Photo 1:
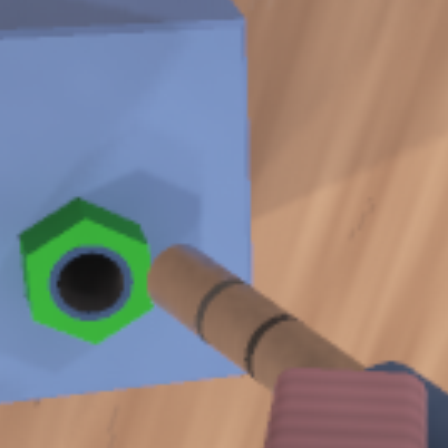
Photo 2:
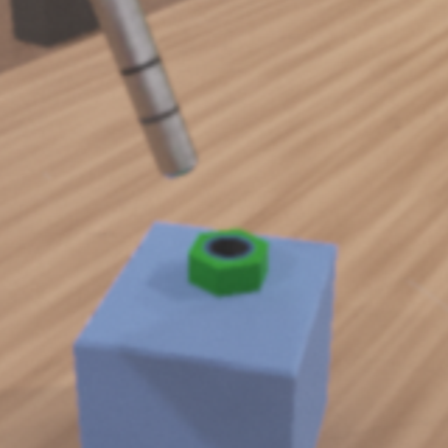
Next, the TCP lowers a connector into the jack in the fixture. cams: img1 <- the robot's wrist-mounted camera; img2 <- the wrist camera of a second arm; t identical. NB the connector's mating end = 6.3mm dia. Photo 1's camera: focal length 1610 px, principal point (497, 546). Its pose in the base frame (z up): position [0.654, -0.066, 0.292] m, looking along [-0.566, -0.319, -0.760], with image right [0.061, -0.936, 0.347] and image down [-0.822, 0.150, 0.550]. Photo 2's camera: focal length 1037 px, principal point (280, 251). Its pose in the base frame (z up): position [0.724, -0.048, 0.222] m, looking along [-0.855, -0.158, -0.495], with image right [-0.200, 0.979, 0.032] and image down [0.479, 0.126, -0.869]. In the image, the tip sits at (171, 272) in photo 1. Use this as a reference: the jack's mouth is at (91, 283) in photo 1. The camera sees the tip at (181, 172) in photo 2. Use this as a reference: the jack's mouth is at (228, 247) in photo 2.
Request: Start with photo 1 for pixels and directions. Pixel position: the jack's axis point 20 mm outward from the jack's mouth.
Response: (125, 376)

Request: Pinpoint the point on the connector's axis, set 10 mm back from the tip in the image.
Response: (233, 317)

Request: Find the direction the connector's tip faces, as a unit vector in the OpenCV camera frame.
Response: [-0.66, -0.49, 0.57]

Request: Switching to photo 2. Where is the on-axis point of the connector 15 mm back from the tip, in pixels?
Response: (144, 77)

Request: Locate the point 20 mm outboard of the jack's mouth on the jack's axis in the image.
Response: (229, 133)

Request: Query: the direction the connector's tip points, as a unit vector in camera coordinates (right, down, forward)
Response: [0.32, 0.88, 0.37]

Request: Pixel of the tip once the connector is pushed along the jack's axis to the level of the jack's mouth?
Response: (183, 268)

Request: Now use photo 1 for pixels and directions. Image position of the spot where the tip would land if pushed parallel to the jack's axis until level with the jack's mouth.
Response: (138, 202)

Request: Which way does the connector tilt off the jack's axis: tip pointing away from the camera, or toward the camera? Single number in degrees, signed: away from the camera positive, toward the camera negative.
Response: -9

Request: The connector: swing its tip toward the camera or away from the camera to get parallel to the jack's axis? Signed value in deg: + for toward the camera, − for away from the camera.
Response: -9

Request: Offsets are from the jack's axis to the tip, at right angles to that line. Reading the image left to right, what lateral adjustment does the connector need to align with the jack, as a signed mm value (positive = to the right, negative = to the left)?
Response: -7.4 mm

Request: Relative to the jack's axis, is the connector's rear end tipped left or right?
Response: Right

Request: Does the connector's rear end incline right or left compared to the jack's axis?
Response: Right

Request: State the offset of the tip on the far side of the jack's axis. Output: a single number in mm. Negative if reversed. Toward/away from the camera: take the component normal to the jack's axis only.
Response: -6.4

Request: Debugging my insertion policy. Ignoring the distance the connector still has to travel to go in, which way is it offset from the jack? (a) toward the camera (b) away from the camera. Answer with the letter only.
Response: a
